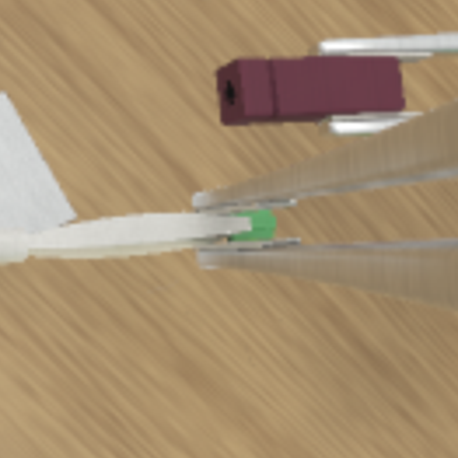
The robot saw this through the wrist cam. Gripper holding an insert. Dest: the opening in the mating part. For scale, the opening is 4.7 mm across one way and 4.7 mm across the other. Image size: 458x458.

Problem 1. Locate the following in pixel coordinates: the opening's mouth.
(229, 93)
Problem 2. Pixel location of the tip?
(270, 224)
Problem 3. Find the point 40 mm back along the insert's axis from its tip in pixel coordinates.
(33, 244)
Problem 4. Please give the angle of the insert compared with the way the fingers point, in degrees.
89°
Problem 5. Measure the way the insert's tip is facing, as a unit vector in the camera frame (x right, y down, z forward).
[0.96, -0.08, 0.28]
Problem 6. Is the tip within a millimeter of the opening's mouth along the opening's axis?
no
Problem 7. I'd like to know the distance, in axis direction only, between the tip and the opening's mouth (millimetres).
6.0 mm
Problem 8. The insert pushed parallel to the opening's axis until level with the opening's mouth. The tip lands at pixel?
(302, 221)
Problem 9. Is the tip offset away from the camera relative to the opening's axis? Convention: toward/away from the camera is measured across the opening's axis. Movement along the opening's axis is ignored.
no
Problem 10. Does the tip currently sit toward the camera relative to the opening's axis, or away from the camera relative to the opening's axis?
toward
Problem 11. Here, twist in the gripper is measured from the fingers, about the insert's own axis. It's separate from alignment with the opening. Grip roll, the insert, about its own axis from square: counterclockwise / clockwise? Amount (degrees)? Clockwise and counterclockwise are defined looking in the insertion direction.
Unclear from this view: somewhere between 14° clockwise and 46° counterclockwise. A closer look or another angle would help.
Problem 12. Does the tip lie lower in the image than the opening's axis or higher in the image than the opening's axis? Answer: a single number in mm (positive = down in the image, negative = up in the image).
23.3
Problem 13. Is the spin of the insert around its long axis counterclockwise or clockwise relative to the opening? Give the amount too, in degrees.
Unclear from this view: somewhere between 14° clockwise and 46° counterclockwise. A closer look or another angle would help.
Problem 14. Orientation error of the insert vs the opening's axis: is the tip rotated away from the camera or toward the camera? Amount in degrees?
away, 1°
